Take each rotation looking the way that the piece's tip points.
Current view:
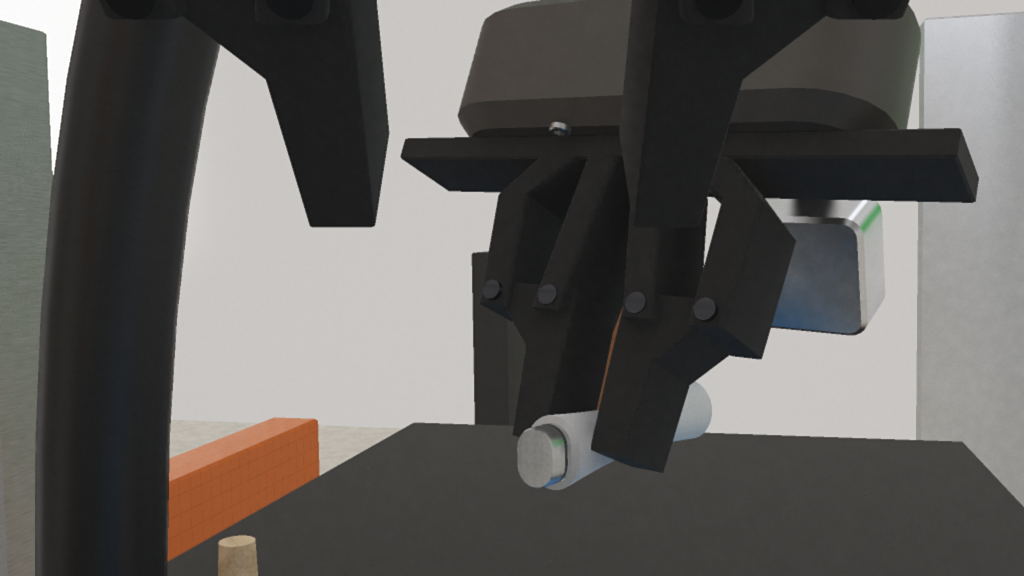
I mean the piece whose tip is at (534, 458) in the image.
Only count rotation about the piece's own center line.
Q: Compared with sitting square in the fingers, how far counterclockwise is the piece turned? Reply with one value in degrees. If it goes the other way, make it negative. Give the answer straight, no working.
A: -4
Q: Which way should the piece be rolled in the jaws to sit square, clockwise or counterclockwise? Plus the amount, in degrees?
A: Counterclockwise, 4 degrees
